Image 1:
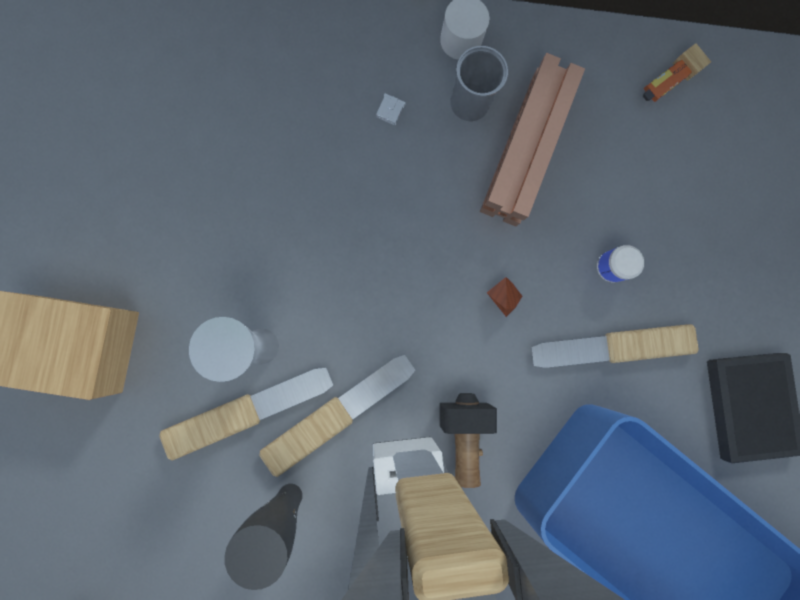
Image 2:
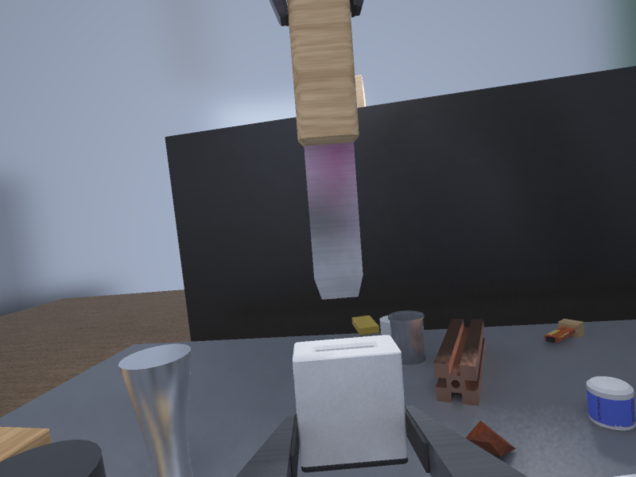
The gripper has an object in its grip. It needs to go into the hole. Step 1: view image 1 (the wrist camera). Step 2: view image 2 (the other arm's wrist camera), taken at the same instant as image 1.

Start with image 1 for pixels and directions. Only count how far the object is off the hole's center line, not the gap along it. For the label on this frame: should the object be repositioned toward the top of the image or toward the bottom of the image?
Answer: Bottom
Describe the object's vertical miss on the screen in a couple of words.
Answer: Too far up
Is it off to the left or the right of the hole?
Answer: left
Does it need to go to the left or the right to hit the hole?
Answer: right
